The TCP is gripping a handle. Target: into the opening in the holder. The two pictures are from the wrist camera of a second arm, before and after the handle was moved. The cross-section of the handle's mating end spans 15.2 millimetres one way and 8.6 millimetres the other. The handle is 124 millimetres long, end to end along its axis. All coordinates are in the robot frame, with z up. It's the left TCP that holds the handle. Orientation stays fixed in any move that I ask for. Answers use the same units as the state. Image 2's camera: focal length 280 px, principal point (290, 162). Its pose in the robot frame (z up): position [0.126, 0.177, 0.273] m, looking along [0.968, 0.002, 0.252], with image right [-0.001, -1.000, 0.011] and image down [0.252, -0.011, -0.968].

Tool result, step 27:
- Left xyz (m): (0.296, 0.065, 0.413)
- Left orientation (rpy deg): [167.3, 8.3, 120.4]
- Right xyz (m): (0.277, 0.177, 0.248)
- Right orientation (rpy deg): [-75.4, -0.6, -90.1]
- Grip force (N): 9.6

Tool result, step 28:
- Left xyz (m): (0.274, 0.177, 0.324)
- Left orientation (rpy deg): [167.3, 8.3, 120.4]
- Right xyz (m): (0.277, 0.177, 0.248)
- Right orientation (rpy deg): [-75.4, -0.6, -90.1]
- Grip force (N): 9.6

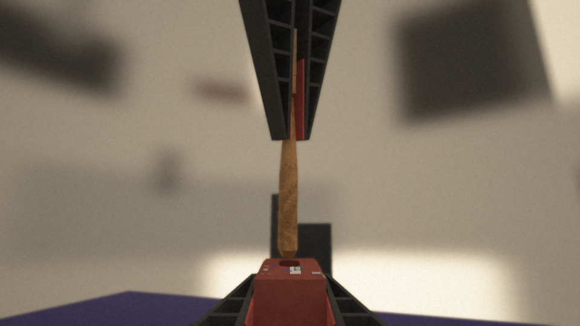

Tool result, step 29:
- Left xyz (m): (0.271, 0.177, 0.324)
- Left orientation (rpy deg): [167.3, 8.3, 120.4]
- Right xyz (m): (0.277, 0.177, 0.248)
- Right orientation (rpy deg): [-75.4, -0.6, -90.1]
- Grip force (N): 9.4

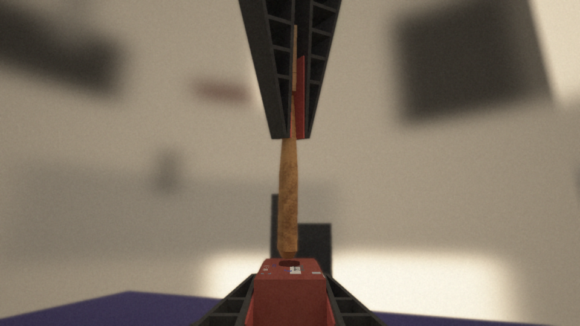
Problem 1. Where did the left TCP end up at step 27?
(0.296, 0.065, 0.413)
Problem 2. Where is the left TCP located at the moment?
(0.271, 0.177, 0.324)
